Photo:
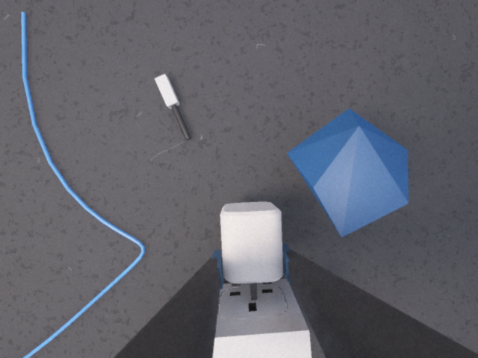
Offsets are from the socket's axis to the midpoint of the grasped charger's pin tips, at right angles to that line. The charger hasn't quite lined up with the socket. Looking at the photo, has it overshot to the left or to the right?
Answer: It has overshot to the right.
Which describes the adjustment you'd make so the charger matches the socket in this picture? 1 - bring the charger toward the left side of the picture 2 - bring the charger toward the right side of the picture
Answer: 1
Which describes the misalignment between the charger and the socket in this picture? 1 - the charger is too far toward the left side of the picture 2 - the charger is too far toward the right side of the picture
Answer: 2
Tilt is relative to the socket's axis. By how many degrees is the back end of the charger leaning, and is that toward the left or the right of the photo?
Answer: 2.6°, toward the right.
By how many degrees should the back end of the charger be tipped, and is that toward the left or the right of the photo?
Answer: 2.6°, toward the left.
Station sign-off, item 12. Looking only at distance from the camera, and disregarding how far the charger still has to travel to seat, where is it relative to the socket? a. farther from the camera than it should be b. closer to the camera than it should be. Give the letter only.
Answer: a
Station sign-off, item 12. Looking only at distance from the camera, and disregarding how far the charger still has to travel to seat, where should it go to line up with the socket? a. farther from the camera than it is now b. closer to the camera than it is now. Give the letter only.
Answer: b
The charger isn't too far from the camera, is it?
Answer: Yes, it is.
